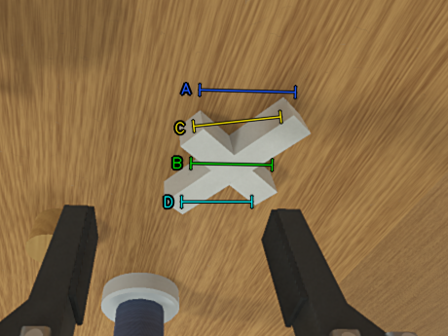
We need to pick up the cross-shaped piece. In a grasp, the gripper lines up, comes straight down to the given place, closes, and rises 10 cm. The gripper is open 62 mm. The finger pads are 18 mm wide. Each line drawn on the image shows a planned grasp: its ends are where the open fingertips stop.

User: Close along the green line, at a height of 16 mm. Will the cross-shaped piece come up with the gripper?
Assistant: Yes.
